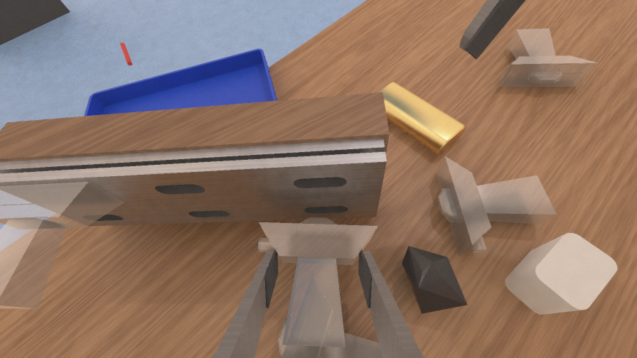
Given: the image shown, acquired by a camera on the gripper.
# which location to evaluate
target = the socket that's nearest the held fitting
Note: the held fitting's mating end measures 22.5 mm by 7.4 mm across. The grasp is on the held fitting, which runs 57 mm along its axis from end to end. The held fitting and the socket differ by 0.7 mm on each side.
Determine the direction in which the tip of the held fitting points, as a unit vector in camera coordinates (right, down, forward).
[0.03, -0.86, 0.51]
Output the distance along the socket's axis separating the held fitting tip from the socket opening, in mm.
5.0 mm
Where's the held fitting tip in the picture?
(318, 218)
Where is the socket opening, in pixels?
(325, 209)
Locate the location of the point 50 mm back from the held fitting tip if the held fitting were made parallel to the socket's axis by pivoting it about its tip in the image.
(317, 325)
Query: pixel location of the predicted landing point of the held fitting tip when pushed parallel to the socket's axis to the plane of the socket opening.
(318, 210)
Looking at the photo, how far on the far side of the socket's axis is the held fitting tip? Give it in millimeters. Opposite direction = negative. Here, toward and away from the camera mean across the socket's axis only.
0.6
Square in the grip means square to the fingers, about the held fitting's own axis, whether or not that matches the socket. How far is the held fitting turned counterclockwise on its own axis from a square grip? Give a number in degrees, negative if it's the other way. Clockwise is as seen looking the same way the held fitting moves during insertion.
0
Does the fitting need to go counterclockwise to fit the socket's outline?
Yes
